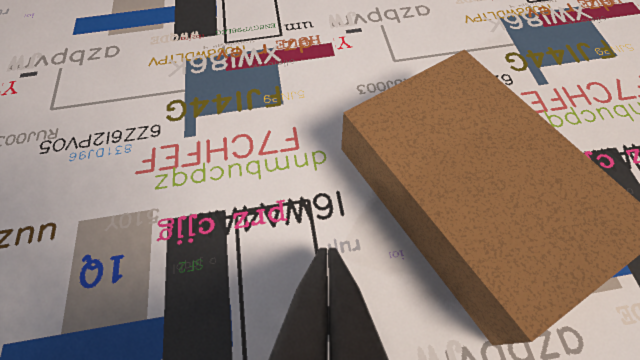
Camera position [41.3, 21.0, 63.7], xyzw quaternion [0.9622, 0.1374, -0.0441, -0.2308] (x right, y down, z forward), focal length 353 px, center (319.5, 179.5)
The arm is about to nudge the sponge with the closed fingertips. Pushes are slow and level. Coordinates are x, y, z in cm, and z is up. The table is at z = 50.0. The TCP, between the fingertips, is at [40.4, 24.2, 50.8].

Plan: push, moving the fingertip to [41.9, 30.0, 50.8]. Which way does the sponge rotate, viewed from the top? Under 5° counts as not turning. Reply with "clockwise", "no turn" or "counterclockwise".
clockwise
